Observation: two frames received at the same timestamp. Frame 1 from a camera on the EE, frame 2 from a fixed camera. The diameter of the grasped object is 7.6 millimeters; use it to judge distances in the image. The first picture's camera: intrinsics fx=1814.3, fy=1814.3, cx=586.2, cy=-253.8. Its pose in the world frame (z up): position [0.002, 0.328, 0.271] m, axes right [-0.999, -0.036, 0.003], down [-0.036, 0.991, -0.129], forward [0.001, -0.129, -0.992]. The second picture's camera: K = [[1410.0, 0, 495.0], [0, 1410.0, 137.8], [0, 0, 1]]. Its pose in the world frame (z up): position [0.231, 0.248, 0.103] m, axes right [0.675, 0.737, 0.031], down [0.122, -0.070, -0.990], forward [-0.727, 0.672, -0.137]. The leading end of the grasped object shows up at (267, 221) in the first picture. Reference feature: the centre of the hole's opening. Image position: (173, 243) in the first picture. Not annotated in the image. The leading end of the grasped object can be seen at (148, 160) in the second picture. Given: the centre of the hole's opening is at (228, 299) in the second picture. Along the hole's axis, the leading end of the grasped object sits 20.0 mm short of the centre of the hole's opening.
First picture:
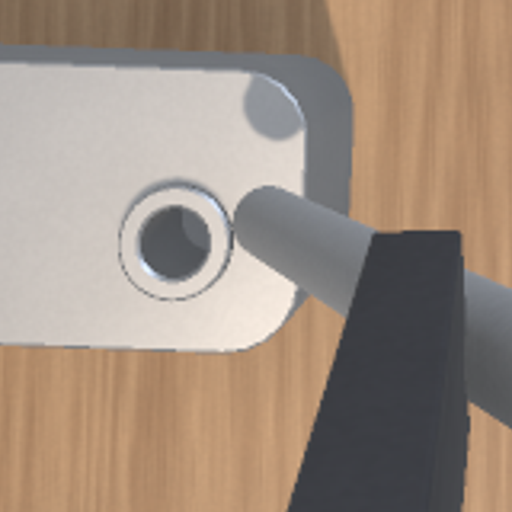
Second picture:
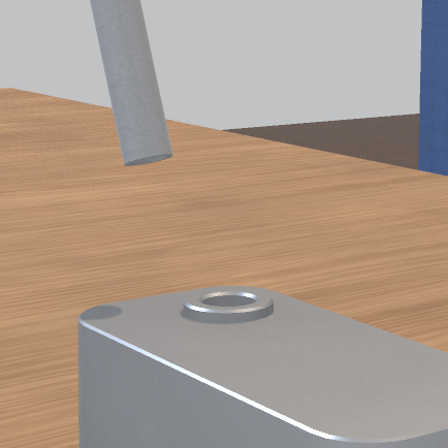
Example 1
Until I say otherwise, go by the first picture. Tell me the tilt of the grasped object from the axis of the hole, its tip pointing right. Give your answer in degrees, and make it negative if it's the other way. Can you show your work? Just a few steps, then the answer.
Tip at (267, 221)
50 mm back along its center line: (377, 281)
If it were straight, that would be at (162, 301)
The difference has a component of 208.1 px right
At about 12.12 px/mm, that's 208.1 / 12.12 = 17.2 mm
Its tail end leans asin(17.2 / 50) = 20° that way, so its tip points left
Final answer: -20

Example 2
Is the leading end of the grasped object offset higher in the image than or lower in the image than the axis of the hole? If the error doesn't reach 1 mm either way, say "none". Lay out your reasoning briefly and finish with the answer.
Tip at (267, 221), hole at (173, 243)
Gap along the axis ≈ 20.0 mm
Pushed straight in, it lands at (295, 199)
Its miss has a component of 44.1 px toward the top of the picture
Scale that way ≈ 8.57 px/mm
Offset = 44.1 / 8.57 = 5.1 mm
Final answer: Higher

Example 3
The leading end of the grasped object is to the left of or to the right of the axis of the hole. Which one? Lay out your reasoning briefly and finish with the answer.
Tip at (267, 221), hole at (173, 243)
Gap along the axis ≈ 20.0 mm
Pushed straight in, it lands at (295, 199)
Its miss has a component of 121.3 px right
Scale that way ≈ 8.36 px/mm
Offset = 121.3 / 8.36 = 14.5 mm
Final answer: Right

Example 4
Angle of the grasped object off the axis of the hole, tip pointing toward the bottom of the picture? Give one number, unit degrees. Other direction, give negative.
+1
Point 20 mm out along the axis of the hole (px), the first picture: (132, 270)
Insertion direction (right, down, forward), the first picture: [0.00, 0.13, 0.99]
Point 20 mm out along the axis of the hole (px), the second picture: (229, 170)
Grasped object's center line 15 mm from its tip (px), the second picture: (129, 67)
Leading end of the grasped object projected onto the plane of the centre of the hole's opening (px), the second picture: (148, 285)

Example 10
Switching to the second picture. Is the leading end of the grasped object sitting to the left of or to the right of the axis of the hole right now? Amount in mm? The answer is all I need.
12.1 mm left
